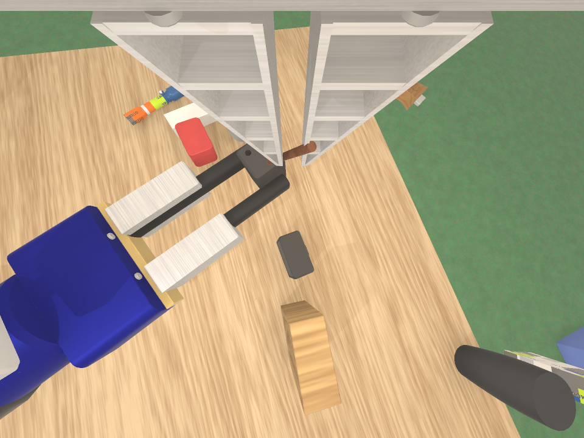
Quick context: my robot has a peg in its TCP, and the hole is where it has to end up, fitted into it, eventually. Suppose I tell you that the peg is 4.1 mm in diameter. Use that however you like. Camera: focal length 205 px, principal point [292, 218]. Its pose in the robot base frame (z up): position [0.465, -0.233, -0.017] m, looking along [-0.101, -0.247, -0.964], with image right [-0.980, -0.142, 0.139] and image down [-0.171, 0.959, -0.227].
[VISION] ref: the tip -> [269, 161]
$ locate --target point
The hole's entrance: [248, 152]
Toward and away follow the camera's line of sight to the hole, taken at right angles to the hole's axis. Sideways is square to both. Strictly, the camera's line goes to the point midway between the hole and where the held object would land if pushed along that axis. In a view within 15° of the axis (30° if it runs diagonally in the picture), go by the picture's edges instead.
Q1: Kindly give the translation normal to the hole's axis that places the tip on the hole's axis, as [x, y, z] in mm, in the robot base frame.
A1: [17.3, -7.2, -1.0]
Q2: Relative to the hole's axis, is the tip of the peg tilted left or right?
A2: left
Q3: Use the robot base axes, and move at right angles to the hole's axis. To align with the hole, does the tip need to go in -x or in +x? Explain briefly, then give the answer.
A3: Move right ≈ -11.4 mm, along [-0.85, -0.49, 0.17]
Move away from the camera ≈ 14.9 mm, along [0.51, -0.86, 0.07]
x: -11.4 × -0.85 + 14.9 × 0.51 = 17.3 mm
Final answer: +x
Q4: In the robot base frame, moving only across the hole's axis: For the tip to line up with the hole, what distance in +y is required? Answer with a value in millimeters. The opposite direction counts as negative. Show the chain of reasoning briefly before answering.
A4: Move right ≈ -11.4 mm, along [-0.85, -0.49, 0.17]
Move away from the camera ≈ 14.9 mm, along [0.51, -0.86, 0.07]
y: -11.4 × -0.49 + 14.9 × -0.86 = -7.2 mm
Final answer: -7.2
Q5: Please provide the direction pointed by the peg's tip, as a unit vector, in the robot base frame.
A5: [0.30, -0.33, -0.90]
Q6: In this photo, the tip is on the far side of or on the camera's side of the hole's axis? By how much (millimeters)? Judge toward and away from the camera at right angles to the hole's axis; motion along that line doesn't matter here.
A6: camera's side, 14.9 mm
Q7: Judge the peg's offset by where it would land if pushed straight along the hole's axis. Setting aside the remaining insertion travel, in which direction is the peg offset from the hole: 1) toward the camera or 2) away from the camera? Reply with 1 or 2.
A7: 1
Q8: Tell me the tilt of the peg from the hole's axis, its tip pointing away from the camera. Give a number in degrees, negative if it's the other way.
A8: 23
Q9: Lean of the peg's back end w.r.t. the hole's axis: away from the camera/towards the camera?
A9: towards
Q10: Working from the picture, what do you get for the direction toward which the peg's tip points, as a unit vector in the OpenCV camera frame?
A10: [-0.37, -0.16, 0.92]
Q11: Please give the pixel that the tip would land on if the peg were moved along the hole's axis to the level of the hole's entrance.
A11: [270, 166]
